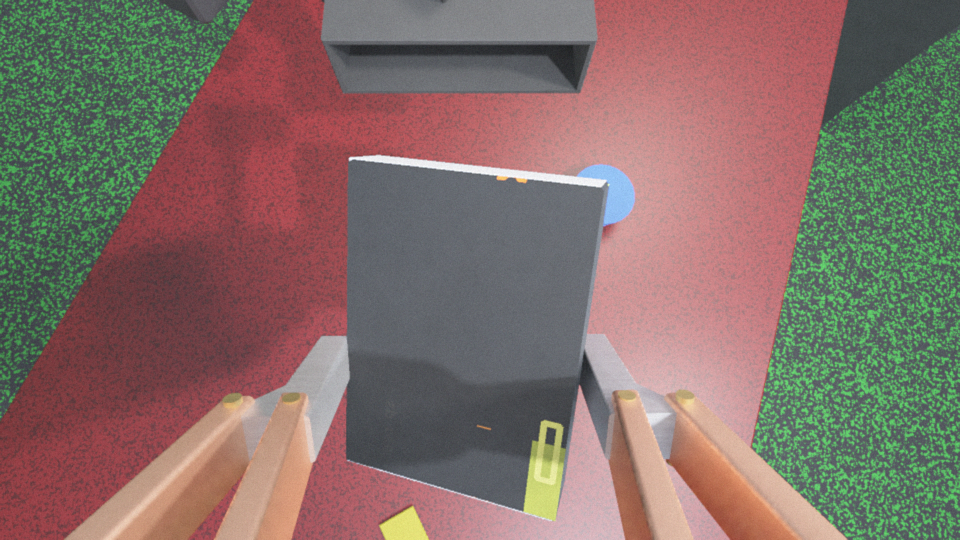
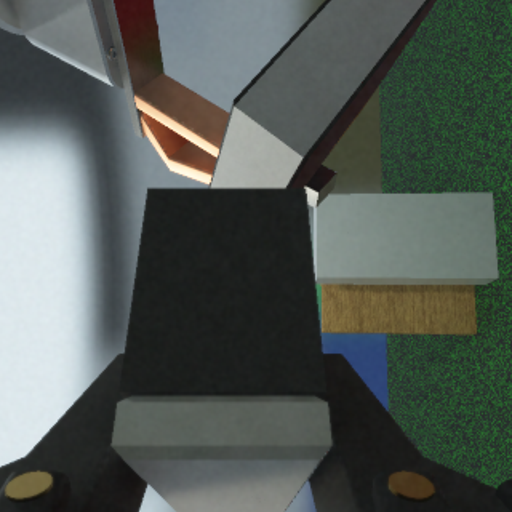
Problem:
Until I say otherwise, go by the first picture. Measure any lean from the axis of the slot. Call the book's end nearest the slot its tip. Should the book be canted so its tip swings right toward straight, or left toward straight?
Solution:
Left

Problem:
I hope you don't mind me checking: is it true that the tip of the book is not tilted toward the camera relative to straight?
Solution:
No

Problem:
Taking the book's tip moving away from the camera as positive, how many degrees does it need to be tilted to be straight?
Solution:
33°

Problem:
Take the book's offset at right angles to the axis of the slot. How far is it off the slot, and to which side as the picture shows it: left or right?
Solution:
5.2 mm to the right
